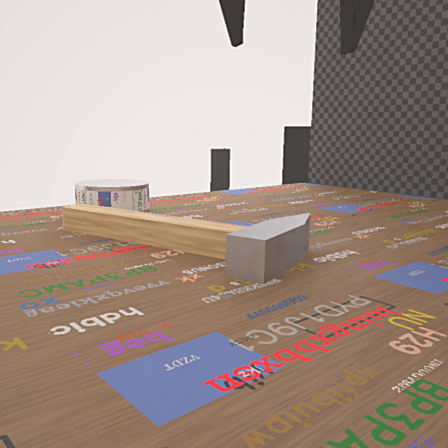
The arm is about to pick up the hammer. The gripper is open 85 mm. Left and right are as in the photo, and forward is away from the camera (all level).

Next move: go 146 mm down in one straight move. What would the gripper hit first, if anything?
The hammer
